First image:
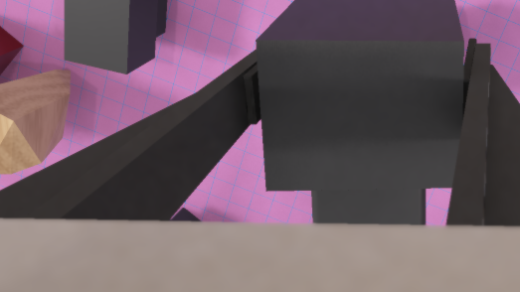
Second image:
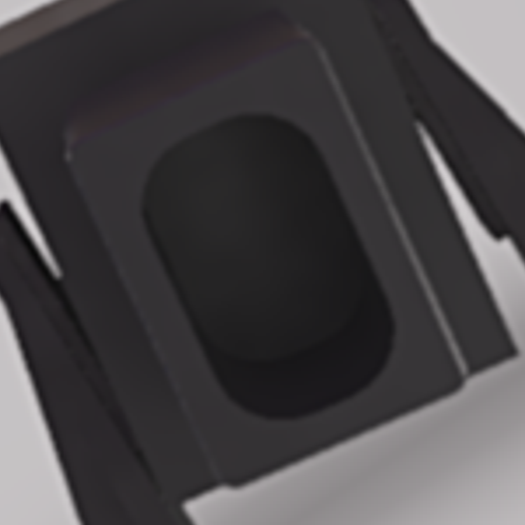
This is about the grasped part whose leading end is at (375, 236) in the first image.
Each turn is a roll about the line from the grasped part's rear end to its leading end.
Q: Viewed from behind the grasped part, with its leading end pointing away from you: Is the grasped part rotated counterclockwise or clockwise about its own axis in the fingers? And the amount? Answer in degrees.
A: Counterclockwise, 6.7°
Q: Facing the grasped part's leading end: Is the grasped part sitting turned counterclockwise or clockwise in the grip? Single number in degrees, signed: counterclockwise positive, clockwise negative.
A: -6.7
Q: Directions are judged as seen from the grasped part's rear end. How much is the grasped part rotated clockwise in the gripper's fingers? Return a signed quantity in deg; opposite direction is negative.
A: -6.7
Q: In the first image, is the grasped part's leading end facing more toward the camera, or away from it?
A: Away
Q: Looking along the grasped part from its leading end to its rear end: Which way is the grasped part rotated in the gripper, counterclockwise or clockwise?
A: Clockwise
